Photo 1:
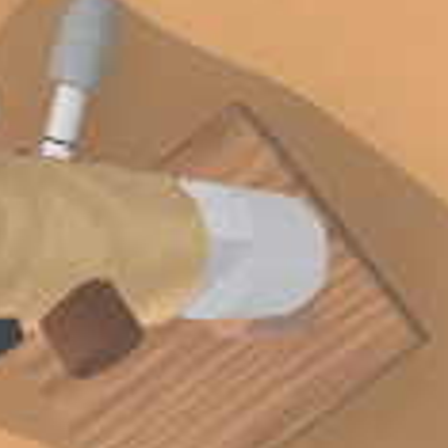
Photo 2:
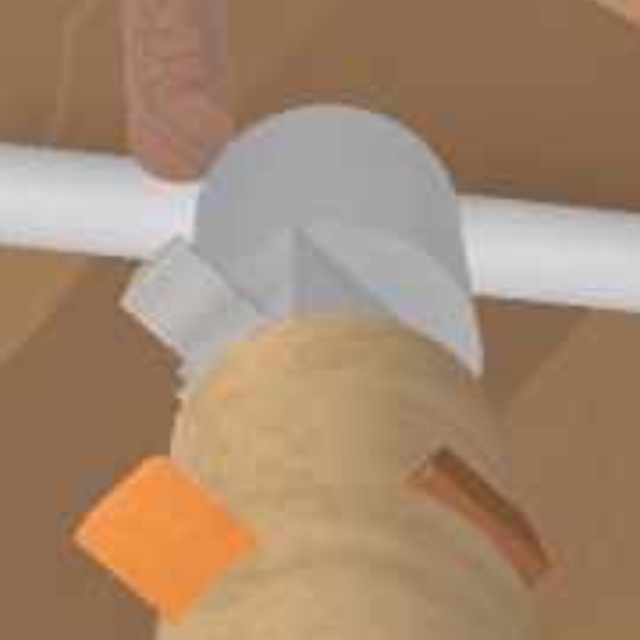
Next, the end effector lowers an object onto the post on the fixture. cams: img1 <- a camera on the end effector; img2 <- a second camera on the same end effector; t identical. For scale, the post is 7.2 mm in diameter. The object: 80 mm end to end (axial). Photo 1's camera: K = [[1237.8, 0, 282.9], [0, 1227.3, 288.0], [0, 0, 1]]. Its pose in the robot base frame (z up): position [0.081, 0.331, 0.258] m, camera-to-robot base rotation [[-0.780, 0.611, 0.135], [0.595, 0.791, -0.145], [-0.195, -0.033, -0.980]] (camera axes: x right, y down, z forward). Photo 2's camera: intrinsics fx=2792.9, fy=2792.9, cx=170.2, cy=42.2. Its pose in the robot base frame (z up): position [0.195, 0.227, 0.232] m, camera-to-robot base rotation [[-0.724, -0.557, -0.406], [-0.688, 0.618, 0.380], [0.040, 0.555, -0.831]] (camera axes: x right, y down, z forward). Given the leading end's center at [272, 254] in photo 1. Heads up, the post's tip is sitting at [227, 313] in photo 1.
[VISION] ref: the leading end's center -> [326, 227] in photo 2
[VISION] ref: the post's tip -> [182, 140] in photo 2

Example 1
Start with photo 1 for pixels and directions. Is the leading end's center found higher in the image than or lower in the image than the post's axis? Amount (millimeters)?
8.6 mm higher
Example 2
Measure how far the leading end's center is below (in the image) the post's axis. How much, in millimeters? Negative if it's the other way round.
-8.6
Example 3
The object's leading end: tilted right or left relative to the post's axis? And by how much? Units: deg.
15° right
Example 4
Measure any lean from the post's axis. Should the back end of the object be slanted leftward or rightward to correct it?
It should be slanted rightward.
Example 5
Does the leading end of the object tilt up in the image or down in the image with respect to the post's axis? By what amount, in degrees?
2° up
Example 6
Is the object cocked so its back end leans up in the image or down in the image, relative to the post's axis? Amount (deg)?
2° down
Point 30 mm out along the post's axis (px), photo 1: [169, 310]
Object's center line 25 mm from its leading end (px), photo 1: [183, 250]
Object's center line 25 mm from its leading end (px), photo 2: [334, 390]
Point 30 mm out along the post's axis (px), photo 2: [205, 440]
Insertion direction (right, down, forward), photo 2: [-0.04, -0.55, 0.83]
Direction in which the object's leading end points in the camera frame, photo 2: [0.03, -0.32, 0.95]
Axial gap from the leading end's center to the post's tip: 2.4 mm
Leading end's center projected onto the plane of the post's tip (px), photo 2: [323, 206]
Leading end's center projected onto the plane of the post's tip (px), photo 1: [276, 255]
